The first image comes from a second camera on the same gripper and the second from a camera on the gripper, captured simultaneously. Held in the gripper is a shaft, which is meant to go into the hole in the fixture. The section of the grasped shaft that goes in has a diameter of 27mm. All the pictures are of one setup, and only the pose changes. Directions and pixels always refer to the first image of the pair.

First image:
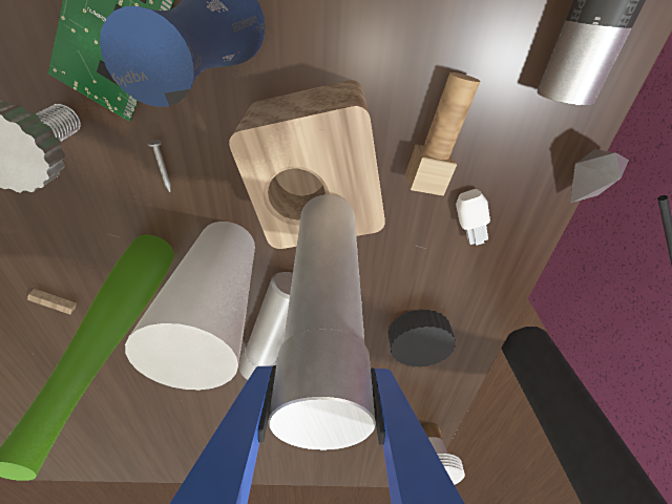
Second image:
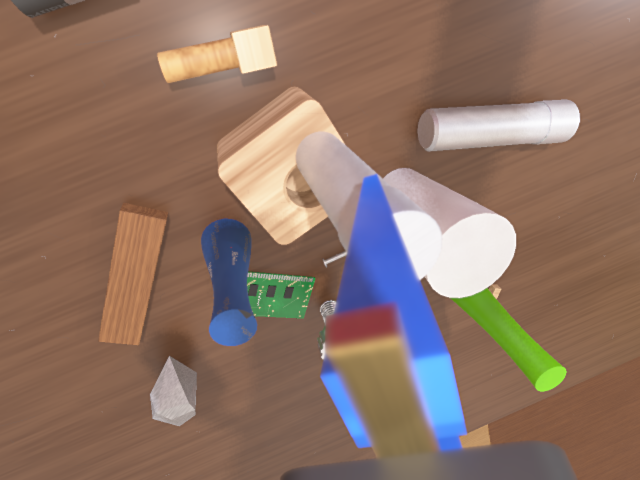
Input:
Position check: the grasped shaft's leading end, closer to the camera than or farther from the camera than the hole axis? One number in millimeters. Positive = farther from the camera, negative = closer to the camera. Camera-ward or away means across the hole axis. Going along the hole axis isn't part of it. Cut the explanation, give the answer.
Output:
8.8
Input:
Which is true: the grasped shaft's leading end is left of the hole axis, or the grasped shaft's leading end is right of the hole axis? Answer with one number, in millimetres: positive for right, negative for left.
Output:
16.3
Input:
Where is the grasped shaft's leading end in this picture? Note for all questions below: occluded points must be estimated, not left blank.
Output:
[327, 216]

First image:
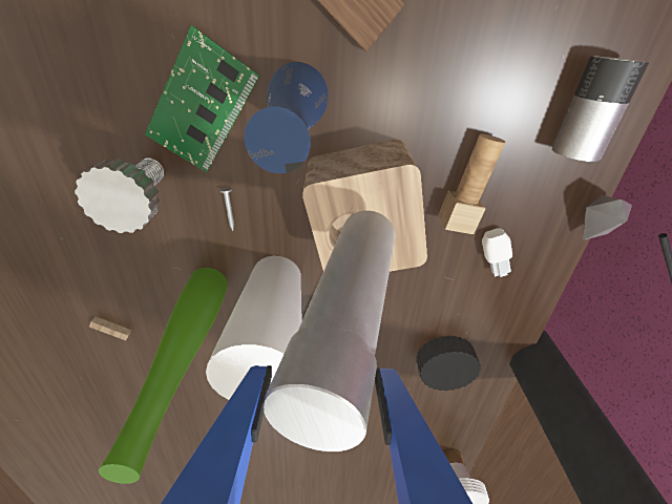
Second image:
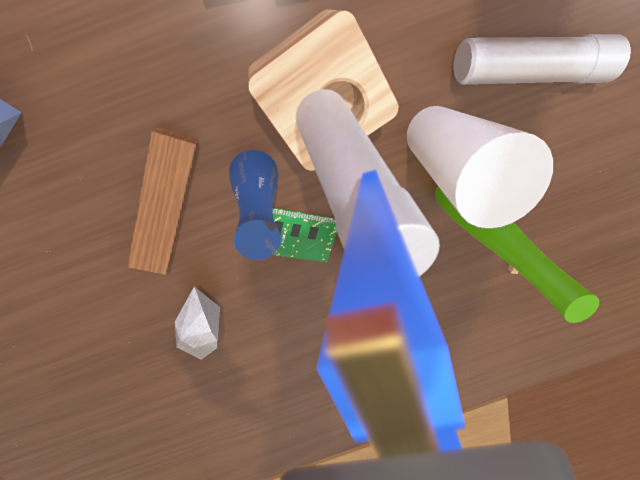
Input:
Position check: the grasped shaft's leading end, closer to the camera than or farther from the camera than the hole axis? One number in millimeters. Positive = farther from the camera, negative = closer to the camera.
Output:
-11.8
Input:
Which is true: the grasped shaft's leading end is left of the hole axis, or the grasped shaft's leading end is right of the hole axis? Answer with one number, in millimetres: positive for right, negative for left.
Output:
8.6
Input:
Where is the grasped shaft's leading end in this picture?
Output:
[369, 232]

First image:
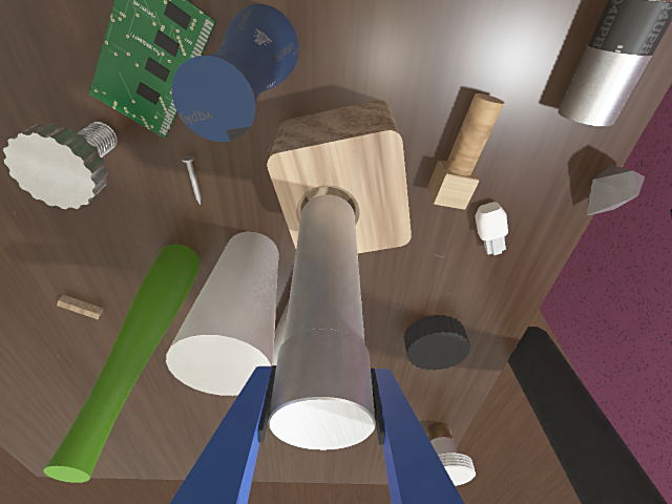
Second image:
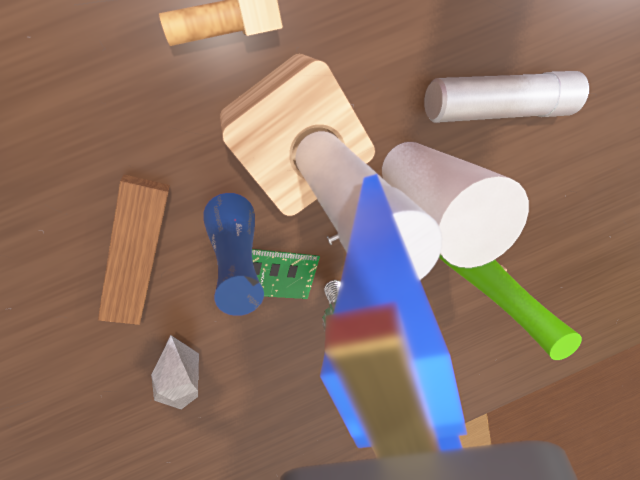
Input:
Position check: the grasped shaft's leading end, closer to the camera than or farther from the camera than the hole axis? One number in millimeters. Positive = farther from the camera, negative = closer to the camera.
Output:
0.0
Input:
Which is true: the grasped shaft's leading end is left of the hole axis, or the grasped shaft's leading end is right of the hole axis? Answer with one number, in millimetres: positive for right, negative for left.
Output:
0.0
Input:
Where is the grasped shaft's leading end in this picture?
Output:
[327, 216]

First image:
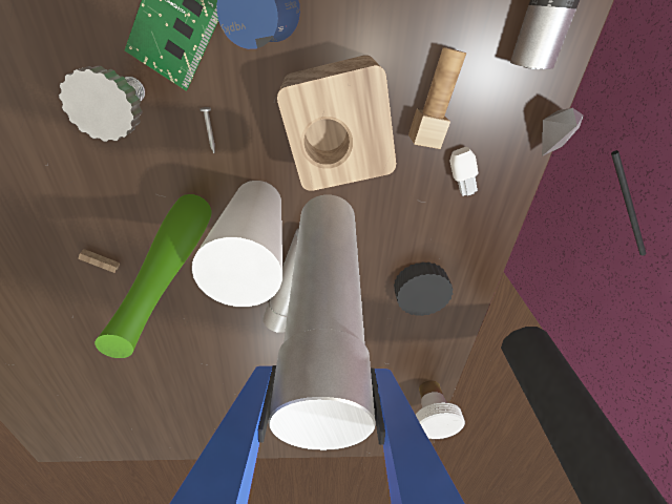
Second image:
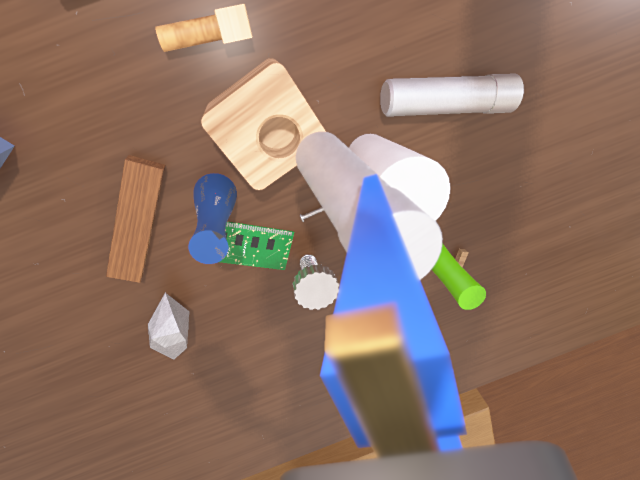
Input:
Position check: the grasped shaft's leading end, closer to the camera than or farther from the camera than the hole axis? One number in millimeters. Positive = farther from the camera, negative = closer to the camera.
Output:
16.7
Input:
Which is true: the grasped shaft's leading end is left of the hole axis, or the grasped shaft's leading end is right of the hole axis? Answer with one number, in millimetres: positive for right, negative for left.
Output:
-1.8
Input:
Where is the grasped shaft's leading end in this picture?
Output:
[327, 216]

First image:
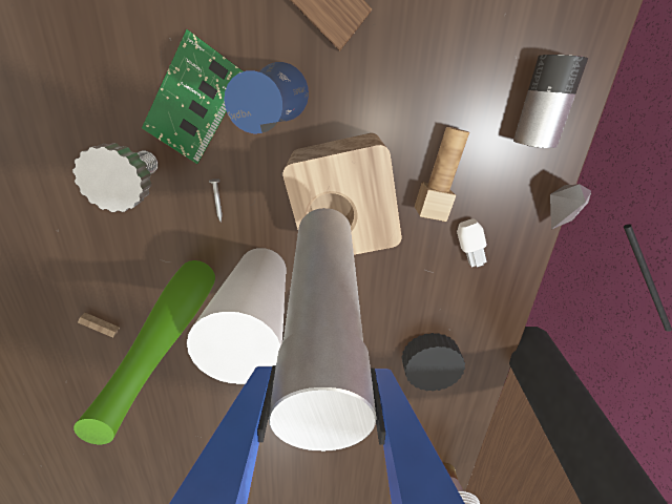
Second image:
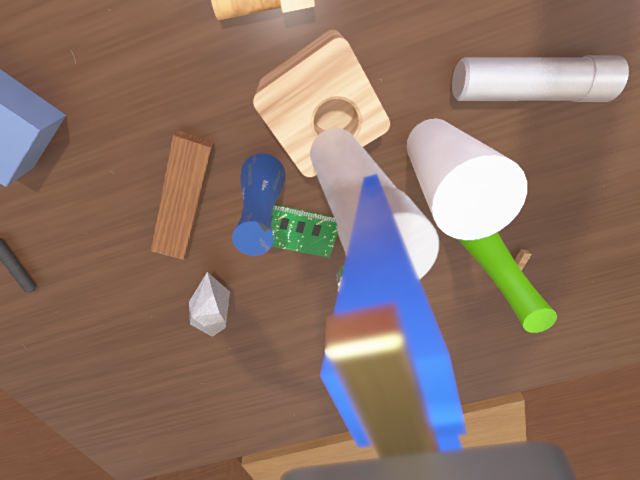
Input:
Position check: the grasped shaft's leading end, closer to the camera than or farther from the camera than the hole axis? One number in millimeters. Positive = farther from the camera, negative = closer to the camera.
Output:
-6.0
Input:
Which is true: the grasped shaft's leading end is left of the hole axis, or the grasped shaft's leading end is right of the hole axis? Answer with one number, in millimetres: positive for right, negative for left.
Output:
-3.4
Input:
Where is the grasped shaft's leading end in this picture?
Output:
[324, 230]
